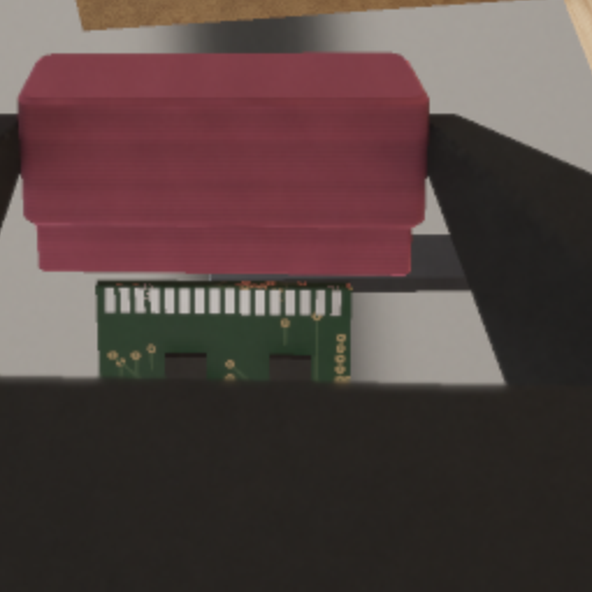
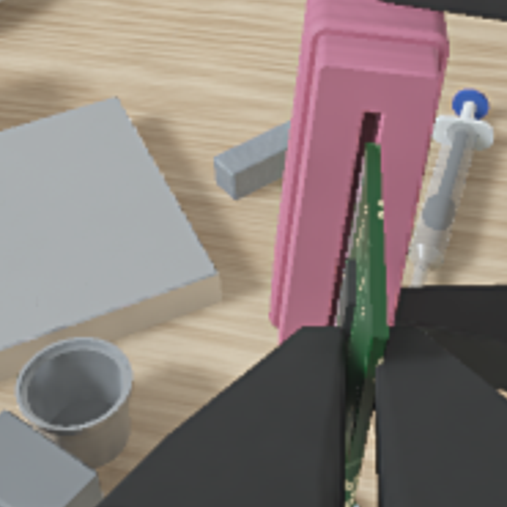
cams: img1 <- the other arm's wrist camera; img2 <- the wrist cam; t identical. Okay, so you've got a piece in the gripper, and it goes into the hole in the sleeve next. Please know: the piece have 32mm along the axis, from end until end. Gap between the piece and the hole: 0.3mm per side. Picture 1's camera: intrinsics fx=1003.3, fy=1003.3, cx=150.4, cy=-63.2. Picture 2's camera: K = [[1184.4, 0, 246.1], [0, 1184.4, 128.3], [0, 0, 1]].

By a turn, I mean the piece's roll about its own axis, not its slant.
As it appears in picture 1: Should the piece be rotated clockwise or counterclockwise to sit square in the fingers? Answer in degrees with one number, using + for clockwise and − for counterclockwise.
9
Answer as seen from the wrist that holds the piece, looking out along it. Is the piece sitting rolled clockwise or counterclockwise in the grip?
clockwise
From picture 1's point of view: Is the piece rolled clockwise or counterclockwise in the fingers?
counterclockwise
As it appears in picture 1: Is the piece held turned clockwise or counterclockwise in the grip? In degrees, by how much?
counterclockwise, 9°
